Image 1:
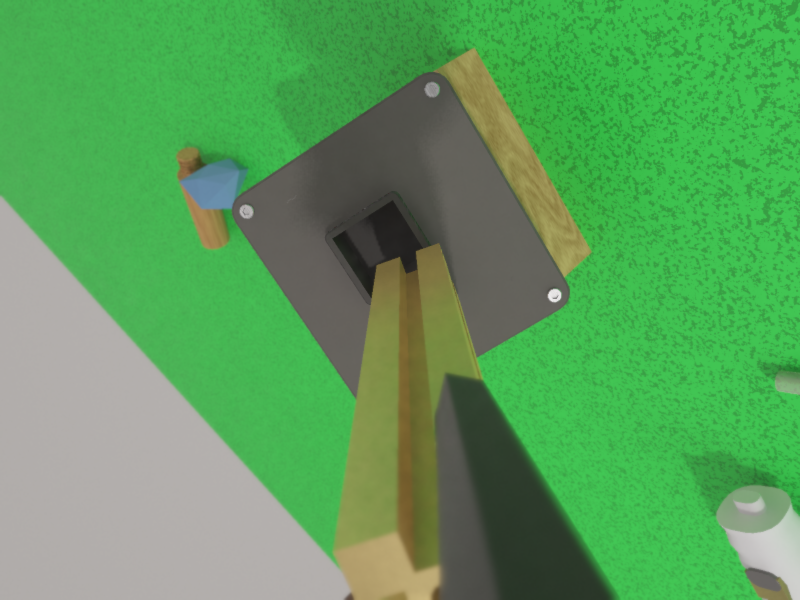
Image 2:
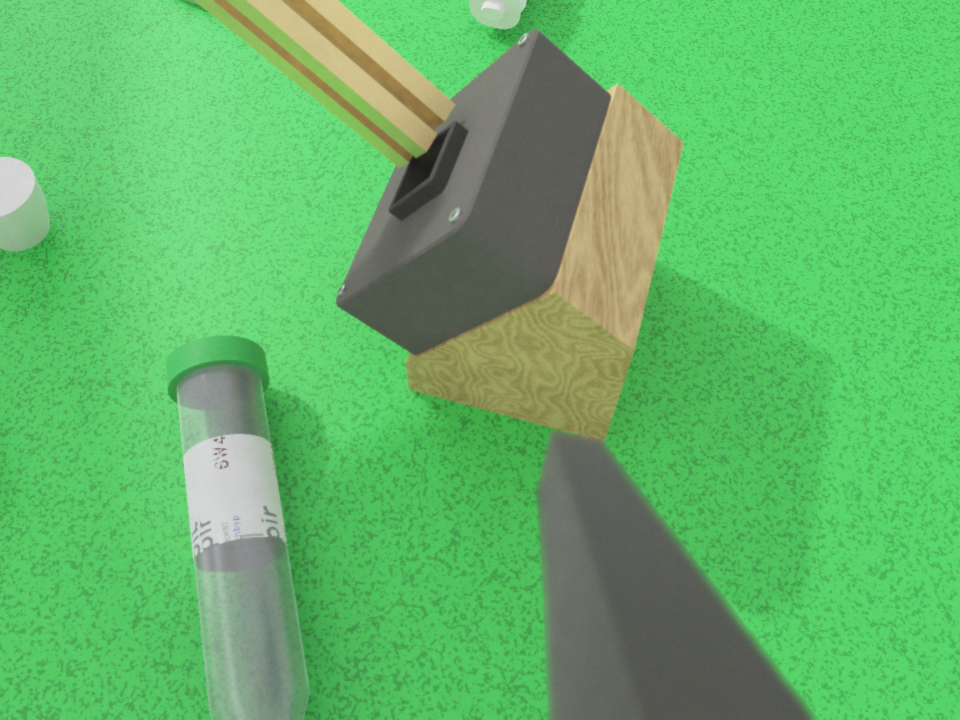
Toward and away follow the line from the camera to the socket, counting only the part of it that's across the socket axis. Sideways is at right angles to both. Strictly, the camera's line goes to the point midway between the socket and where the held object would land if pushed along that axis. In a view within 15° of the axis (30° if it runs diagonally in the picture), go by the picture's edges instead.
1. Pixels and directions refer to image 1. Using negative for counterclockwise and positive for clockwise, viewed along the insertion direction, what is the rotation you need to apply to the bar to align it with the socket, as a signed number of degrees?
-12°
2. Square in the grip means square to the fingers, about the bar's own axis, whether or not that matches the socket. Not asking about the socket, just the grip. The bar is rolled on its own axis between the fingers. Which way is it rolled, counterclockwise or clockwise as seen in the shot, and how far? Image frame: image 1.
Counterclockwise, 31°
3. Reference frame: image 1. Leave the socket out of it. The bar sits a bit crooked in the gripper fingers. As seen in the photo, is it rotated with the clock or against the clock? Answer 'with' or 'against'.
against
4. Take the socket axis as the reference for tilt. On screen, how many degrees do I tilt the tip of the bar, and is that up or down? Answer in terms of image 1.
3°, down
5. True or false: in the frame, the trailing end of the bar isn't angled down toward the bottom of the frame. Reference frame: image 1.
False
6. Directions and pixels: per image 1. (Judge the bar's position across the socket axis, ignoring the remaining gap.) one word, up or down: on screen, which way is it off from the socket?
down
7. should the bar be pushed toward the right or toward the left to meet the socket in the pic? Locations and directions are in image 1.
toward the left
